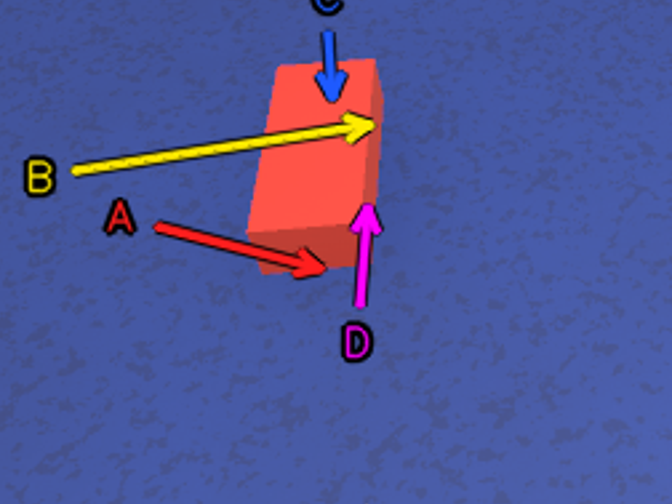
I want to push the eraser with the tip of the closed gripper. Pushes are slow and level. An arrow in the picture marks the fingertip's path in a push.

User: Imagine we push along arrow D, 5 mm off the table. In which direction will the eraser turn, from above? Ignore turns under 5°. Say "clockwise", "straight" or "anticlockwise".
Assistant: anticlockwise
